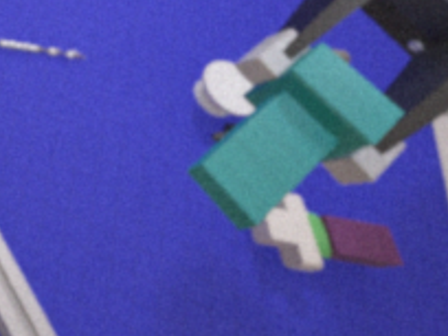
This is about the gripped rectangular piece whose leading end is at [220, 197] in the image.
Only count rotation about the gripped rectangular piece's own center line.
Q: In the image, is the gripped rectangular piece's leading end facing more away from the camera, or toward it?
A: toward
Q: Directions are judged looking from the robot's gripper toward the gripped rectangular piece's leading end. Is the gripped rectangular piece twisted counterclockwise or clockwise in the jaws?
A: clockwise
